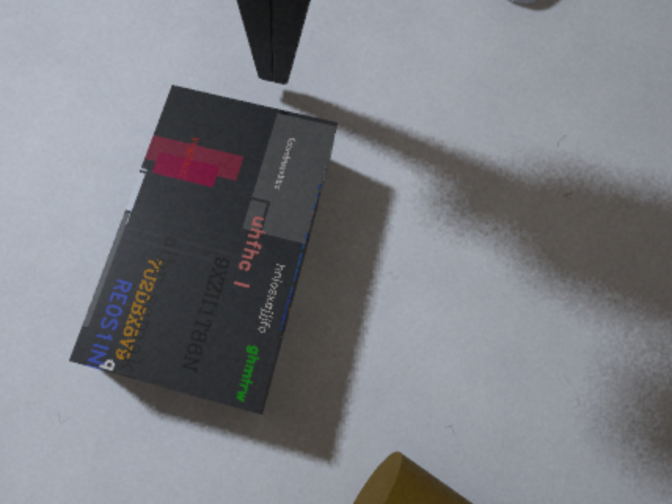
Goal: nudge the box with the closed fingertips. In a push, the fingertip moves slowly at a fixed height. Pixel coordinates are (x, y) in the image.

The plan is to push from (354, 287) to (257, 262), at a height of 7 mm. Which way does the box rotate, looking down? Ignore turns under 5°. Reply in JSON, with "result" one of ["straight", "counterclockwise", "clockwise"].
{"result": "straight"}

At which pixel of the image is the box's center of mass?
(216, 247)
